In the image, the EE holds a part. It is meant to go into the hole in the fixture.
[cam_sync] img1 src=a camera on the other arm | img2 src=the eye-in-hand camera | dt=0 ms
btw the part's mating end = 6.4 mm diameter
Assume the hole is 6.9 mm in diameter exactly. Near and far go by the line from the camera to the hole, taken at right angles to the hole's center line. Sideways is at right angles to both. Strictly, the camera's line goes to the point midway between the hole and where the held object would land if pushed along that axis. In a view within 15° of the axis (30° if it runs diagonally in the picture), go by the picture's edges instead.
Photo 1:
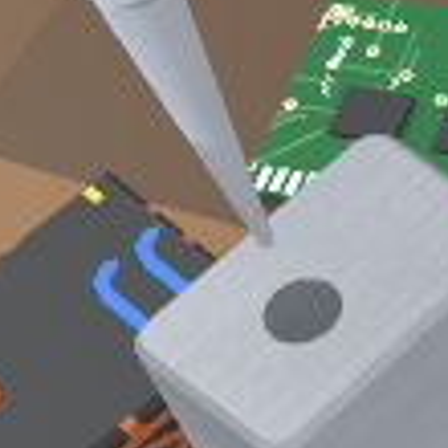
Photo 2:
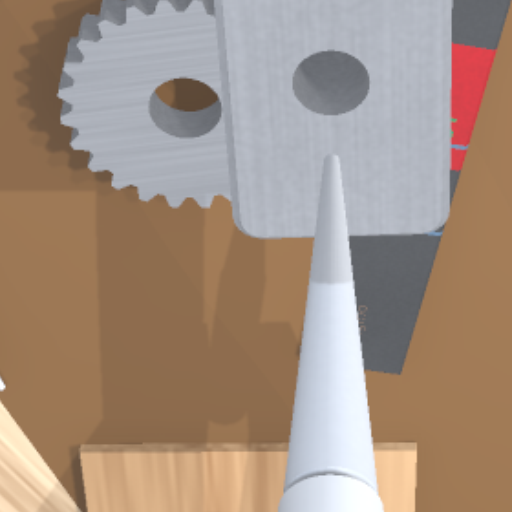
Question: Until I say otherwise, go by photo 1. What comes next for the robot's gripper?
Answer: It's lined up and straight, so slide it straight in.
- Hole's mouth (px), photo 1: (302, 310)
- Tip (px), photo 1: (267, 241)
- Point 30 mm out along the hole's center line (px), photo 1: (204, 119)
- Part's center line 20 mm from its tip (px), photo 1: (199, 110)
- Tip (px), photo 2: (331, 160)
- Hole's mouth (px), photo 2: (331, 83)
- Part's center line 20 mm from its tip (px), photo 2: (331, 319)
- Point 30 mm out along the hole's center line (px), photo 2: (332, 307)
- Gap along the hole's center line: 11.5 mm
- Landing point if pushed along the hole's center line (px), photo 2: (331, 83)
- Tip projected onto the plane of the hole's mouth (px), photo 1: (302, 310)

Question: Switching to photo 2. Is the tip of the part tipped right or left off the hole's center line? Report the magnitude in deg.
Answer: Right, 0.3°

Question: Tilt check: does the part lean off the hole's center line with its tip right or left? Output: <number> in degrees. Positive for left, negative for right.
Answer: -0.3
